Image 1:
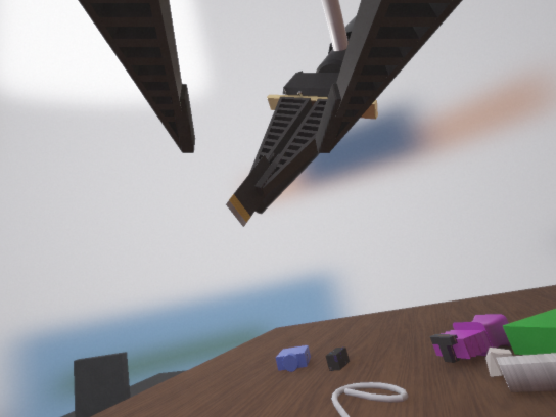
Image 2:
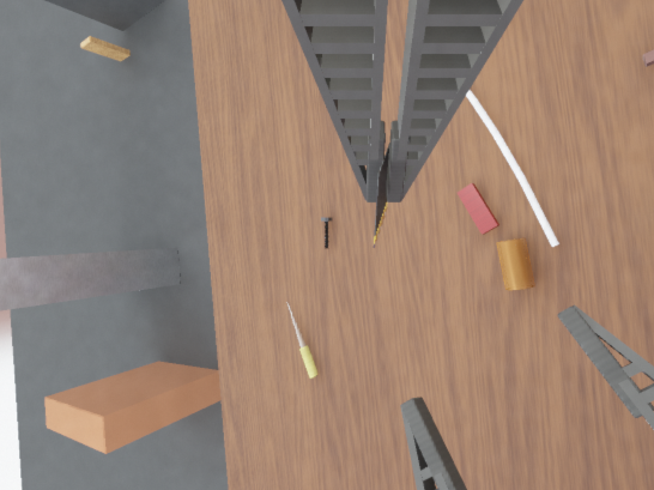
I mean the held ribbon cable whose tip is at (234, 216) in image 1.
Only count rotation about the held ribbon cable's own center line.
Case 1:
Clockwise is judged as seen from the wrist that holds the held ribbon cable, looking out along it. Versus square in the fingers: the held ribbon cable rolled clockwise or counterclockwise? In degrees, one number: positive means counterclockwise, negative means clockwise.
-17
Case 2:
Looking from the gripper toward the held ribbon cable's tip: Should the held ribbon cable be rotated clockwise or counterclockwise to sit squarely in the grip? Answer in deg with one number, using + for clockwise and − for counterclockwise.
-17
